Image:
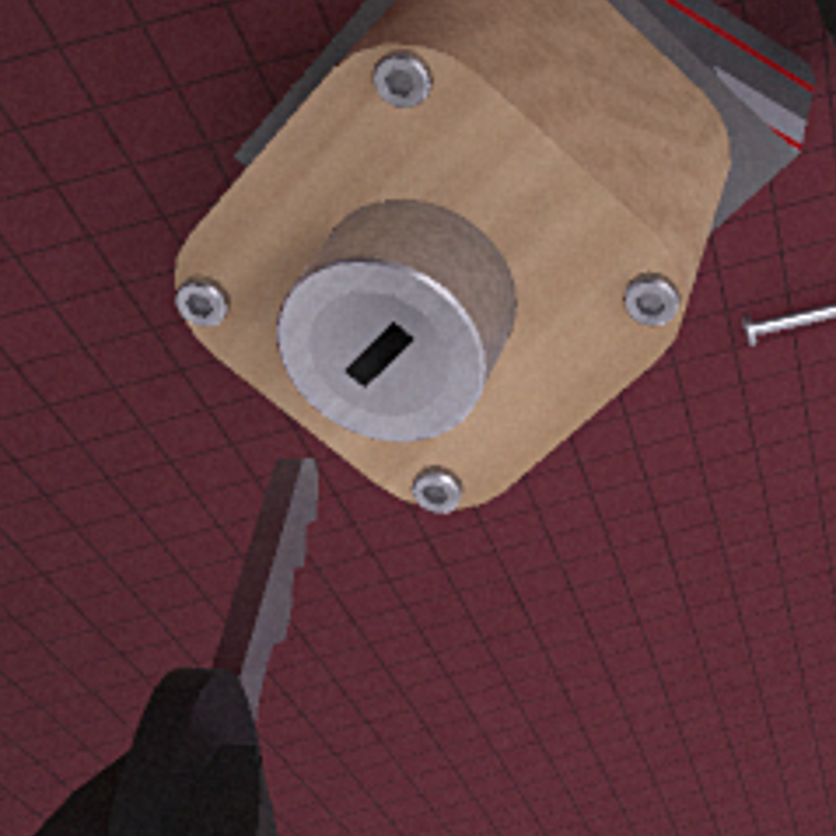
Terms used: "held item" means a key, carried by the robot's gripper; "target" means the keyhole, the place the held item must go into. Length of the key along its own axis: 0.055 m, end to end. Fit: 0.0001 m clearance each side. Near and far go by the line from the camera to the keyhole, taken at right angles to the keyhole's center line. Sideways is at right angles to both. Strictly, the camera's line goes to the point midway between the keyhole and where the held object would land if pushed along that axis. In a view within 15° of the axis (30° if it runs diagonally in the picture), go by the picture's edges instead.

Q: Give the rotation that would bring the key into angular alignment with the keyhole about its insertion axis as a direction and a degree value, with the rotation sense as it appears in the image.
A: clockwise 42 deg
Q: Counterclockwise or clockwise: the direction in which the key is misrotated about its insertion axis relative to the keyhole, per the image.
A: counterclockwise
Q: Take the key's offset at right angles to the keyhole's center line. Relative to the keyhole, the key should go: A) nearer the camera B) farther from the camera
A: A
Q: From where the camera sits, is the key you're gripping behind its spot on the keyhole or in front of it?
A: Behind
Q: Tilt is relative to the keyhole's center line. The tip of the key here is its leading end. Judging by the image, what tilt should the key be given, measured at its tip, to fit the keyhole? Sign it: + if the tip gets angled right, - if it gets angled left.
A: 10°
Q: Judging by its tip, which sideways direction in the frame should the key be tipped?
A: Right
